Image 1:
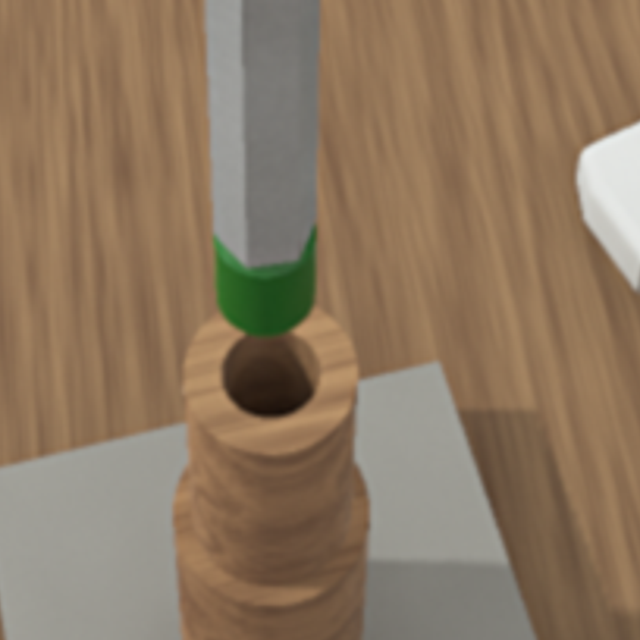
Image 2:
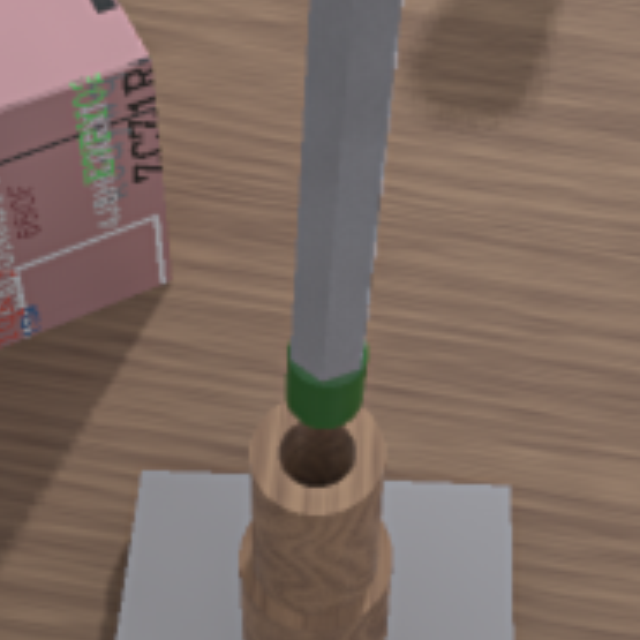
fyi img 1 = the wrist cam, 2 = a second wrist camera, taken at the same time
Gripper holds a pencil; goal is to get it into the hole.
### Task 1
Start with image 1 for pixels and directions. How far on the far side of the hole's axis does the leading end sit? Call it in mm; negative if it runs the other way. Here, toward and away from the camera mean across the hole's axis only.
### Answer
0.6
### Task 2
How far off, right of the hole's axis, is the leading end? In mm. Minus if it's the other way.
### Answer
-0.4
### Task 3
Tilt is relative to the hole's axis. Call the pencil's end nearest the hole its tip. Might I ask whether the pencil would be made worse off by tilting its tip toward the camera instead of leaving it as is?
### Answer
Yes
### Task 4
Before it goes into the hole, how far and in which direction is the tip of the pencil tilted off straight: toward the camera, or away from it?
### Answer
2° toward the camera
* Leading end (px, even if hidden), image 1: (266, 299)
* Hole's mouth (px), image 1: (270, 372)
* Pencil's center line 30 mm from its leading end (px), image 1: (263, 94)
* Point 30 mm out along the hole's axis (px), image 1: (269, 194)
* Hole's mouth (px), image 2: (317, 452)
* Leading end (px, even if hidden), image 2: (324, 399)
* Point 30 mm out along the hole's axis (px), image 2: (319, 315)
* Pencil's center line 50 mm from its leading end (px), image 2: (346, 133)
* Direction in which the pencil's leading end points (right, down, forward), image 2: [-0.09, 0.69, 0.71]
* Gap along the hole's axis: 12.2 mm
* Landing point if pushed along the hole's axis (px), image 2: (323, 450)
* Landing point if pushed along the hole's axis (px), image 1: (266, 367)
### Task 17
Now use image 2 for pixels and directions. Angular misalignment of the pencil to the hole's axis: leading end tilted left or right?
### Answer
Left
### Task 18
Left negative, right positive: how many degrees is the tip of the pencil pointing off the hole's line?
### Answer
-2°
